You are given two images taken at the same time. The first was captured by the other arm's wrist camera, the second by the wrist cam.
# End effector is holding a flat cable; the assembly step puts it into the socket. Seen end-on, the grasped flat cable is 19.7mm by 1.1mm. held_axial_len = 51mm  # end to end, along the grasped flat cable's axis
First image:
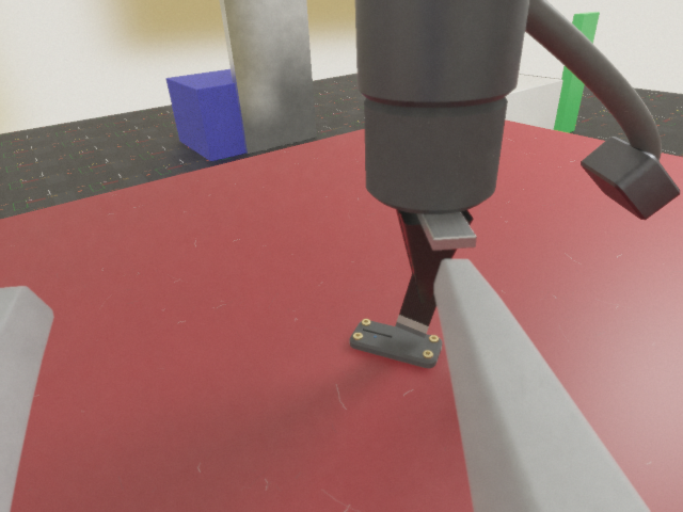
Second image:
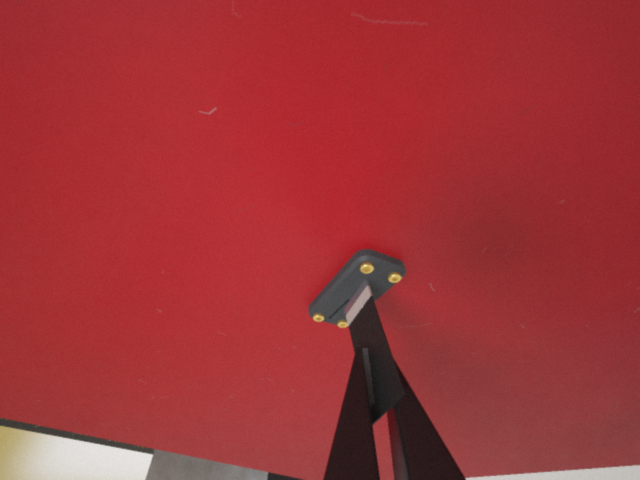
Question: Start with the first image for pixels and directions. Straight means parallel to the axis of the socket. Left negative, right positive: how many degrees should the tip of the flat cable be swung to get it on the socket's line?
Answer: 12°

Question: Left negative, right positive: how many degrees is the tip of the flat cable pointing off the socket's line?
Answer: -12°

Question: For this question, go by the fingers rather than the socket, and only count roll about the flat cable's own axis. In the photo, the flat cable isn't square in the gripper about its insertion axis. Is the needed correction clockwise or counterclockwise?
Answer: Counterclockwise

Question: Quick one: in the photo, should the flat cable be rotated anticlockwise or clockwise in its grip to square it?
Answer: It should be rotated anticlockwise in its grip.

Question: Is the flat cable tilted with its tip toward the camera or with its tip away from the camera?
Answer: It's tilted 3° with its tip away from the camera.

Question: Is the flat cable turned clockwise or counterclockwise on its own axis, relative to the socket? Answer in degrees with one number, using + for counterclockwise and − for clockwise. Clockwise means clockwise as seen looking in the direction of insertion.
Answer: 1

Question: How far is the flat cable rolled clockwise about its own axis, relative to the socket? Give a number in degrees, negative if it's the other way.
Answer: -1

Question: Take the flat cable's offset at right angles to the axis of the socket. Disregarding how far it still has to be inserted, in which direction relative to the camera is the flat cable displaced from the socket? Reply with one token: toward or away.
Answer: toward

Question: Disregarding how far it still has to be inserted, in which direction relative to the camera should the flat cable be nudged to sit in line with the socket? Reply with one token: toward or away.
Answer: away
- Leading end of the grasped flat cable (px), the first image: (409, 331)
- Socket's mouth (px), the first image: (377, 333)
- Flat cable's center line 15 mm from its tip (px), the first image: (415, 314)
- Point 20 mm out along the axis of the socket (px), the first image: (377, 308)
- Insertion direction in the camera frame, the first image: [0.05, 0.86, 0.51]
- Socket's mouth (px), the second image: (338, 309)
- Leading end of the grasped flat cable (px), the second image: (355, 295)
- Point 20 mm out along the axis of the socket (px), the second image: (341, 347)
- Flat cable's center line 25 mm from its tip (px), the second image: (367, 340)
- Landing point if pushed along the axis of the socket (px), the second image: (354, 286)
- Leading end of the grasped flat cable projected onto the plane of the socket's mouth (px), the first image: (409, 337)
